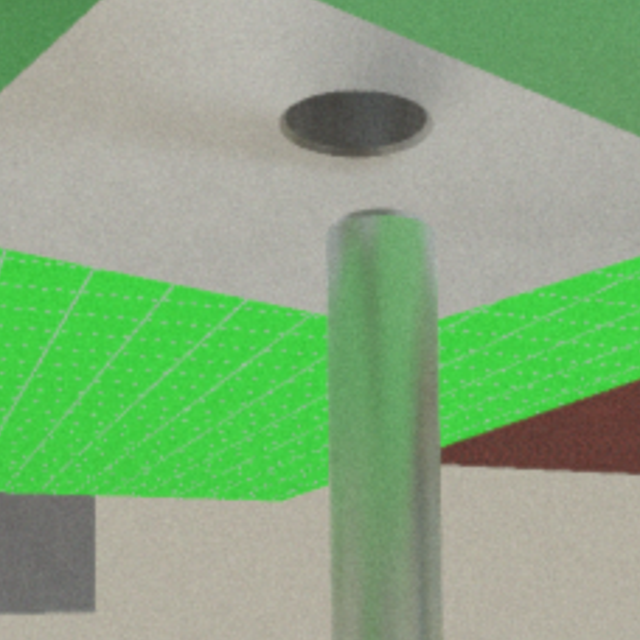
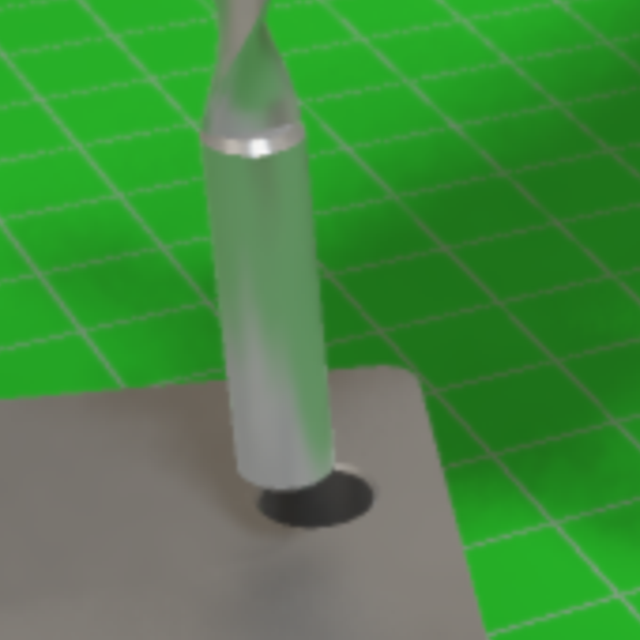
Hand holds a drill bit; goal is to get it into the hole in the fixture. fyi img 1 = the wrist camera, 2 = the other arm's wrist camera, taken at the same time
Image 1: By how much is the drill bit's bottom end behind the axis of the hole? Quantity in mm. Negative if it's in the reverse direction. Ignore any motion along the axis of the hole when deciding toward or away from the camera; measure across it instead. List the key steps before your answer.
Image 1: leading end at [381, 224], hole at [356, 126]
Image 2: leading end at [287, 470], hole at [316, 494]
Let g be the gap along the axis, d the offset away from image 1's camera, and s the offset to the right in image 1
s ≈ 1.9 mm
In image 1 it looks 7.9 mm out along the axis: 0.91 g + 0.41 d = 7.9
In image 2 it looks 2.5 mm out along the axis: 0.84 g - 0.37 d - 0.4 s = 2.5
Solving: g = 6.3 mm, d = 5.4 mm
Answer: 5.4
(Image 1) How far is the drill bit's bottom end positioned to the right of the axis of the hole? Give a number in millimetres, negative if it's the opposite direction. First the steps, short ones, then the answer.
Leading end at [381, 224], hole at [356, 126]
Gap along the axis ≈ 6.2 mm
Pushed straight in, it lands at [379, 153]
Its miss has a component of 23.1 px to the right
Scale that way ≈ 11.95 px/mm
Offset = 23.1 / 11.95 = 1.9 mm
Answer: 1.9
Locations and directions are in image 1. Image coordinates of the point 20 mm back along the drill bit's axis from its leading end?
[384, 455]
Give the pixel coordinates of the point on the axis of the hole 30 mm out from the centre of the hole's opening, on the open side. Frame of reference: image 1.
[361, 491]
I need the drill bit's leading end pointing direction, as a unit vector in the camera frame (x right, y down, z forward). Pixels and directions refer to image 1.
[-0.02, -1.00, 0.04]
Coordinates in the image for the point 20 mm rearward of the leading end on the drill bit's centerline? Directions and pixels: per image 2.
[268, 293]
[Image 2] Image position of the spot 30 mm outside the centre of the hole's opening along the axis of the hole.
[291, 231]
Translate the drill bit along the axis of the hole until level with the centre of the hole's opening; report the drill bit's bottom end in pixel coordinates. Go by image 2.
[292, 523]
